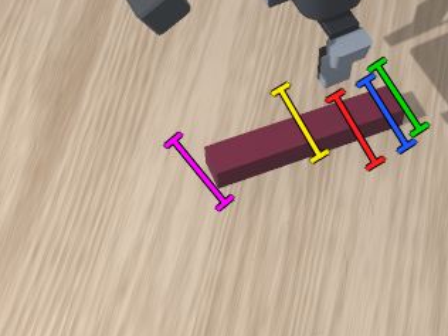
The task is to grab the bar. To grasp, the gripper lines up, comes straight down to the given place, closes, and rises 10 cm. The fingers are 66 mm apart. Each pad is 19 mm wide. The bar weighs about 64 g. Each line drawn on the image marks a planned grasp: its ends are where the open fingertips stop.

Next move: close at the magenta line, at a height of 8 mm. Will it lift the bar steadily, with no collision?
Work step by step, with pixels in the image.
Open fingertips: [173, 140] and [224, 202]
Way in: clear.
The fingers overlap it by 12 mm from their tips.
They meet a corner or a slope.
That's too steep for friction to hold.
Answer: No.
